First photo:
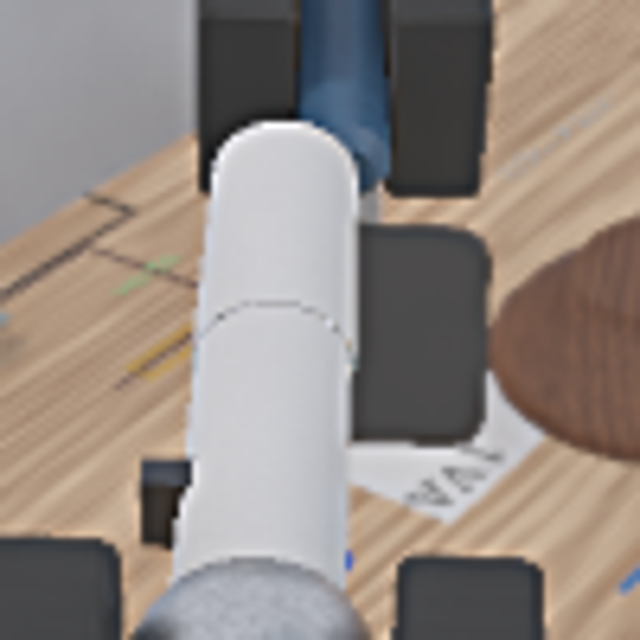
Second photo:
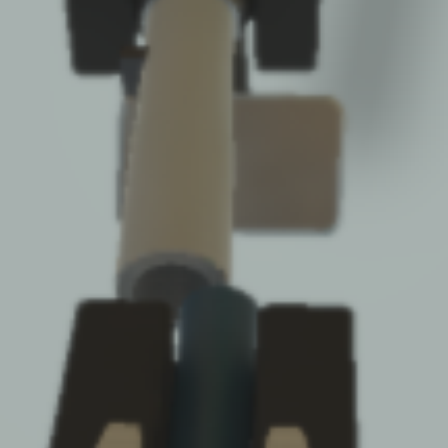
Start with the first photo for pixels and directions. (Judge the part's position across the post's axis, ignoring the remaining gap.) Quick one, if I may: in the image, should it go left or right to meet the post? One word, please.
right

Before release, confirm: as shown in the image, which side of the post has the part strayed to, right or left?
Left

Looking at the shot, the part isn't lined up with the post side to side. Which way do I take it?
Right

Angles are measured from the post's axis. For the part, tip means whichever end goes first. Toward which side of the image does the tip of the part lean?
Right

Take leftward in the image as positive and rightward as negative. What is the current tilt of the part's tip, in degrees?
-2°
